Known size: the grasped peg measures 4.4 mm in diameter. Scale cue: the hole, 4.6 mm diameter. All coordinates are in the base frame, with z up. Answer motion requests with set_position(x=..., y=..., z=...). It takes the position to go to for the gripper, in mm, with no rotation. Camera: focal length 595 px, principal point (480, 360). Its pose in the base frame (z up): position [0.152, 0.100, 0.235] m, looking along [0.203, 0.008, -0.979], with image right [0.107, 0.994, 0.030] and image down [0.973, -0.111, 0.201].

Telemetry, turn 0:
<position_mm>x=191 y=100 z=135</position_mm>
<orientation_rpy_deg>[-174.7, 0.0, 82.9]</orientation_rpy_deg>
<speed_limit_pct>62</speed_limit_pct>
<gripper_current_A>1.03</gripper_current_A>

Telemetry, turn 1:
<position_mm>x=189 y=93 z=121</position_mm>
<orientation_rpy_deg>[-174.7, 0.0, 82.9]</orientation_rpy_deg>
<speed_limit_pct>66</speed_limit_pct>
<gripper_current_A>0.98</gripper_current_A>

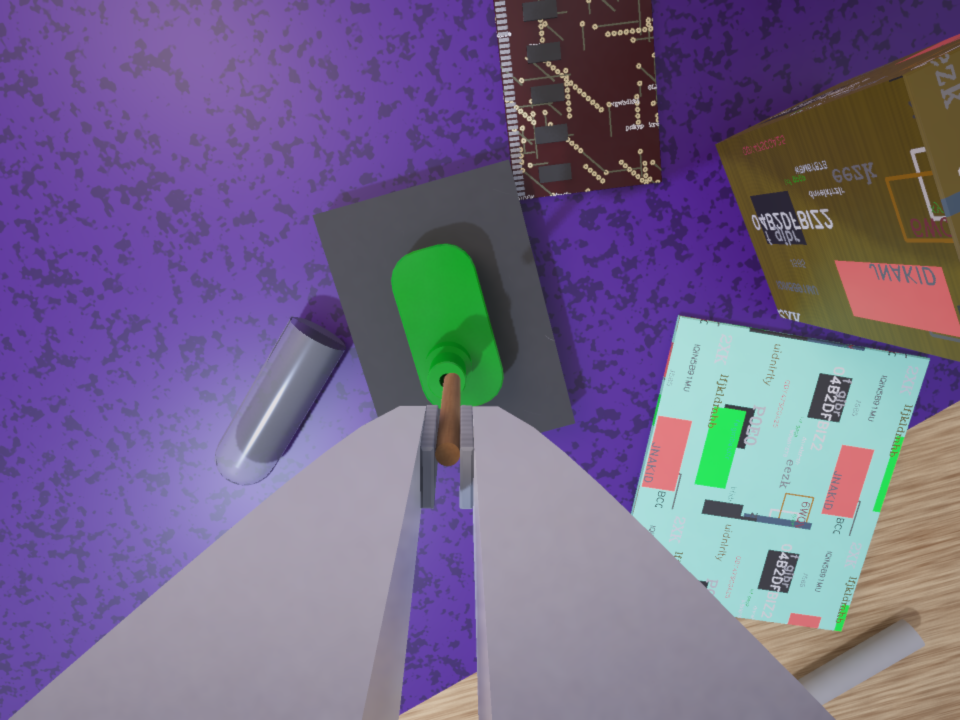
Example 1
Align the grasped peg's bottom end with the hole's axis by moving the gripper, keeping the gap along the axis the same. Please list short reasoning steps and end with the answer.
Now at x=189 y=93 z=121
Move by x=5 y=-3 z=0
x: 189 + 5 = 194
y: 93 - 3 = 90
z: 121 + 0 = 121
Answer: set_position(x=194, y=90, z=121)
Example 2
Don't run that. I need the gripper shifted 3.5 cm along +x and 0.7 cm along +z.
set_position(x=224, y=93, z=128)
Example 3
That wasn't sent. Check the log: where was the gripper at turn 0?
x=191 y=100 z=135
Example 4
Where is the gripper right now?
x=189 y=93 z=121
